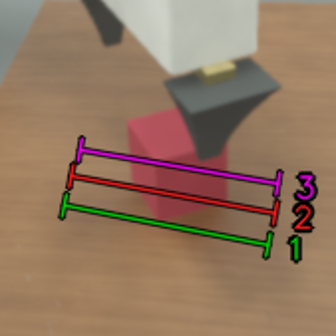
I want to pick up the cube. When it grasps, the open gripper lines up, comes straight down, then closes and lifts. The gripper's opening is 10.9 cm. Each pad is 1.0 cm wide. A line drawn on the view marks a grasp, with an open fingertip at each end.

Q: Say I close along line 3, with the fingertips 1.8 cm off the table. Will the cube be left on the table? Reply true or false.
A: false
